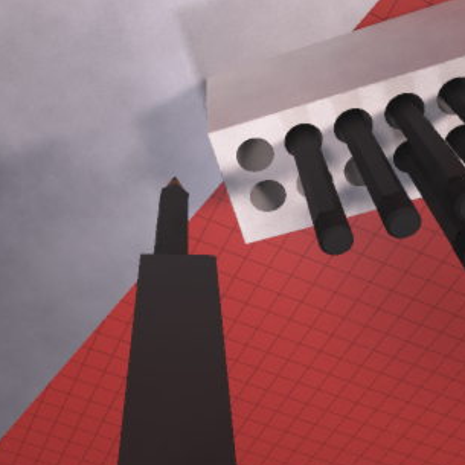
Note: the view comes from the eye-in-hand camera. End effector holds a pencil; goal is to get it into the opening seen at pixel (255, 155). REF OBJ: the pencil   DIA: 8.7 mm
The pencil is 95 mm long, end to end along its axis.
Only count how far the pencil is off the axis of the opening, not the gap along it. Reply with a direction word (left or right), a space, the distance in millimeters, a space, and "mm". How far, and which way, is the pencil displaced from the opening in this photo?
left 25 mm

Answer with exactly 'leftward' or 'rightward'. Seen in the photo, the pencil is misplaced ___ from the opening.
leftward

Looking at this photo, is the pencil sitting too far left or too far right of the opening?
It's sitting too far left.

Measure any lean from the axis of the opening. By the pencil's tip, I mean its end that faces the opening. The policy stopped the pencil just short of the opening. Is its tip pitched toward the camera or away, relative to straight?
Its tip is pitched away from the camera.

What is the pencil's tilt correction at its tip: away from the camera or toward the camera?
The tip needs 4° toward the camera.

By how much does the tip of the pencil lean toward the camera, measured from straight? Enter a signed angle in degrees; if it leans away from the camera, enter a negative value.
-4°

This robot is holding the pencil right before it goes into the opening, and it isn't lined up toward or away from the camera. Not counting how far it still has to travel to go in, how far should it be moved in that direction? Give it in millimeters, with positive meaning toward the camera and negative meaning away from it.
-7 mm

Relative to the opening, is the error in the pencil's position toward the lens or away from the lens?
Toward the lens

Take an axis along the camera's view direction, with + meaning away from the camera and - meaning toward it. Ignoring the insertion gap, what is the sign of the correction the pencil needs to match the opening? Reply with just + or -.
+
